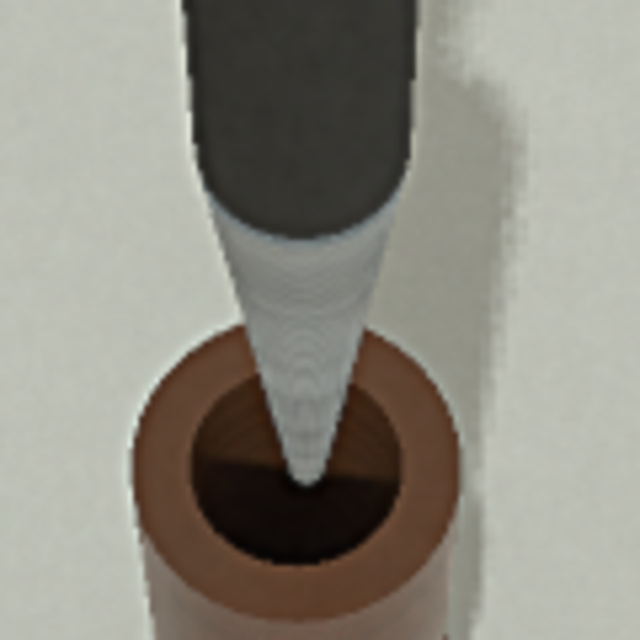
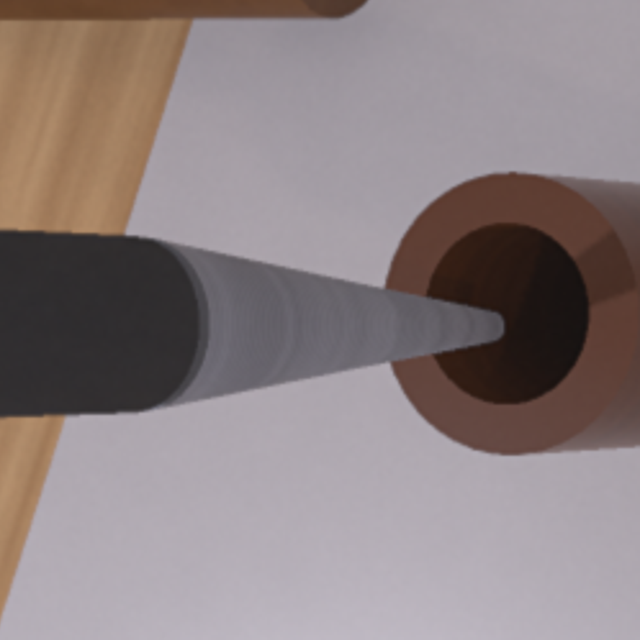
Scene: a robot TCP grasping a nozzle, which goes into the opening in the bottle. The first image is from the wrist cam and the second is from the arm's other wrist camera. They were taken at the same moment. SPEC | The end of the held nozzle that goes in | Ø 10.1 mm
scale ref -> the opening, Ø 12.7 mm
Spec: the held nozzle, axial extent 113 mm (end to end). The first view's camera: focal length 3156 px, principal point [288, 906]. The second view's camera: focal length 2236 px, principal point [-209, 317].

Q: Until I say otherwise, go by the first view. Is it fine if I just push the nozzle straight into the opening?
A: Yes. It's lined up and straight, so slide it straight in.
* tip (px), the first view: [307, 466]
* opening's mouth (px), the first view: [296, 466]
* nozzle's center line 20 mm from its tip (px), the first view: [304, 315]
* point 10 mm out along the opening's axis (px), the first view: [294, 396]
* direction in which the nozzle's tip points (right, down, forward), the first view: [0.01, 0.26, 0.96]
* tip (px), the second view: [490, 326]
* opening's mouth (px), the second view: [504, 313]
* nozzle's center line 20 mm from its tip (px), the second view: [318, 325]
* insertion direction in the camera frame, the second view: [0.75, 0.00, 0.66]
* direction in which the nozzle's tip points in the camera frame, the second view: [0.75, 0.01, 0.67]
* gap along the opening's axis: 1.5 mm
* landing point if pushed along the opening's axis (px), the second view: [502, 326]
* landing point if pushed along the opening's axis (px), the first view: [307, 476]
